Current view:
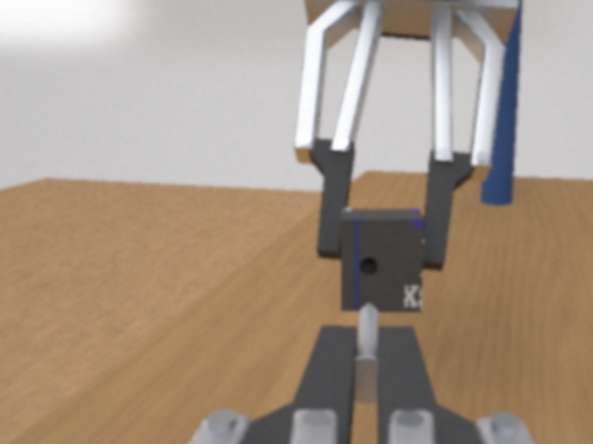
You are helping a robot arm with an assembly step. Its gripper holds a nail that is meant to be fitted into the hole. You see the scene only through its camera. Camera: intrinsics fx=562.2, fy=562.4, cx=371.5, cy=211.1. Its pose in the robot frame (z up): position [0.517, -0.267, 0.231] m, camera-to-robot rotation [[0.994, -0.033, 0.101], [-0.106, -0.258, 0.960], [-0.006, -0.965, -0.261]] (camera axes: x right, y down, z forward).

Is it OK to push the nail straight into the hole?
Yes. It's lined up and straight, so push it straight in.
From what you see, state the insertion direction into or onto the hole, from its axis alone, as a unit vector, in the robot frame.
[0.11, 0.99, -0.06]
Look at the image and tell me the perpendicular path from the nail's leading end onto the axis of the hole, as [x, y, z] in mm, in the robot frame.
[-0.7, 0.1, 0.0]
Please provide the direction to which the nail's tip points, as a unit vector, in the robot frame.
[0.12, 0.99, -0.06]
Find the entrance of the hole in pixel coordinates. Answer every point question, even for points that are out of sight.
(368, 266)
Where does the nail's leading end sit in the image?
(369, 304)
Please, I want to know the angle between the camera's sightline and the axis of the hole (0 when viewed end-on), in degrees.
17°
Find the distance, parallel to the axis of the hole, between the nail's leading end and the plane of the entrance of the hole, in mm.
37.0 mm
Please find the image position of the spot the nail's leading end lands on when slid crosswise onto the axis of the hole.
(367, 304)
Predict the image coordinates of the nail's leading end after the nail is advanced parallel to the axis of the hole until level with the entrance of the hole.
(370, 266)
